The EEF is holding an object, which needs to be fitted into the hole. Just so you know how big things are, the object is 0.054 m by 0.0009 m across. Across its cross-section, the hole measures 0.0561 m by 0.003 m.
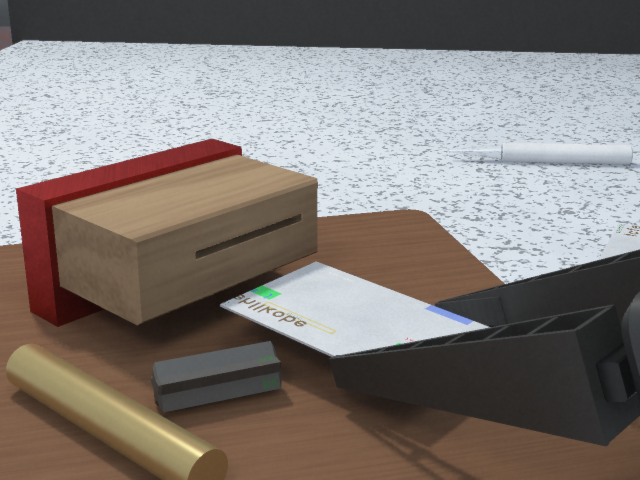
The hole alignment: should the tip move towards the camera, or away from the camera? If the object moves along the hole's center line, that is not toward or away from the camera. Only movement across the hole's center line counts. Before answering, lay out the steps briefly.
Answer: Tip at [270, 282], hole at [251, 235]
Gap along the axis ≈ 9.1 mm
Pushed straight in, it lands at [254, 276]
Its miss has a component of 16.8 px away from the camera
Scale that way ≈ 1.73 px/mm
Offset = 16.8 / 1.73 = 9.7 mm
So: Towards

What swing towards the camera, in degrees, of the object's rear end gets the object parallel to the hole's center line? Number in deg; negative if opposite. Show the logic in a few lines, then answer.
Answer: If it were straight, the object would be seen about 49° from end-on
It's seen about 52° from end-on
Its rear end leans 52 - 49 = 3° away from the camera, so its tip points towards the camera
So: 3

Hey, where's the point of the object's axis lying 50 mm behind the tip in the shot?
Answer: [372, 324]

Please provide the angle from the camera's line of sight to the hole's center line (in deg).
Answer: 47°

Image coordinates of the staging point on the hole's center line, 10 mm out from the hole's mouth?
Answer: [270, 242]

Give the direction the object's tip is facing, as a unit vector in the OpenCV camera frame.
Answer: [-0.76, -0.27, 0.59]
